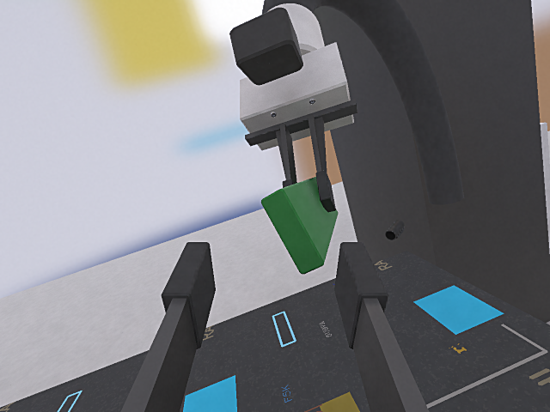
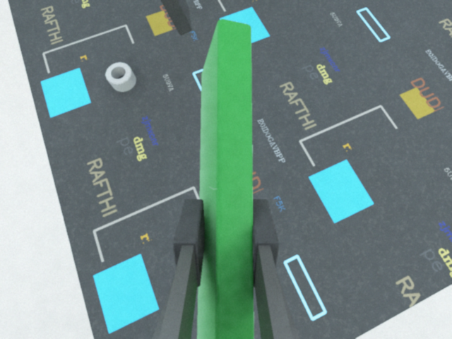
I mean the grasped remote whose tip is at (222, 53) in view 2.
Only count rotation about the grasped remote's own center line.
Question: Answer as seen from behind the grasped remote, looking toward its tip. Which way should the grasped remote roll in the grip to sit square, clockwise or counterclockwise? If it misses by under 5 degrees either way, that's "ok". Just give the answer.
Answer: counterclockwise
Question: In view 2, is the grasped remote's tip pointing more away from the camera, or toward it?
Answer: away
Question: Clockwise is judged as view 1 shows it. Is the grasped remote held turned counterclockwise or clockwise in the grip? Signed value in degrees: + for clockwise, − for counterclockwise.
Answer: -15.1
